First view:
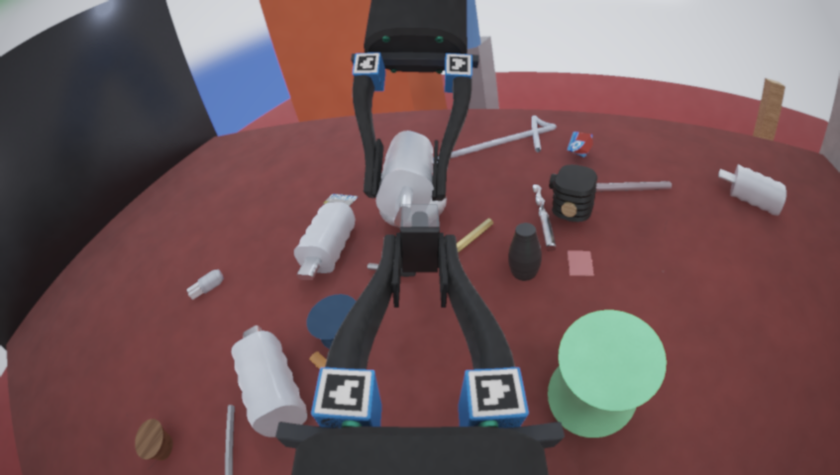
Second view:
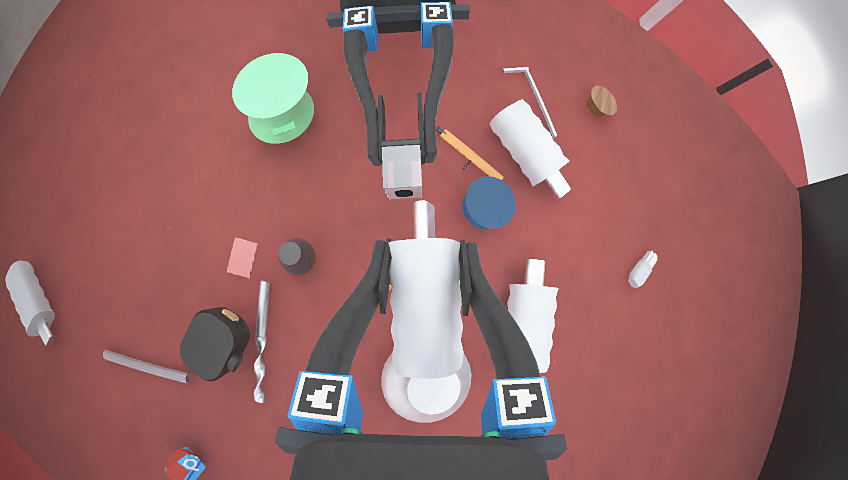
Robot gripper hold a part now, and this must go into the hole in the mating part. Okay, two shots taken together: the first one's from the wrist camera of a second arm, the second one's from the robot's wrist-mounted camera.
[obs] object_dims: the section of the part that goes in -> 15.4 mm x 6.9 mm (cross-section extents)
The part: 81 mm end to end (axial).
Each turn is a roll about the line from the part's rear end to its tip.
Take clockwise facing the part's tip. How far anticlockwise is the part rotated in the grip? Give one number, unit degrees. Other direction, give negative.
-21
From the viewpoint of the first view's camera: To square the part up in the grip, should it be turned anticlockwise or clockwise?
anticlockwise
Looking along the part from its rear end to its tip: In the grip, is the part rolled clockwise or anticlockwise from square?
anticlockwise
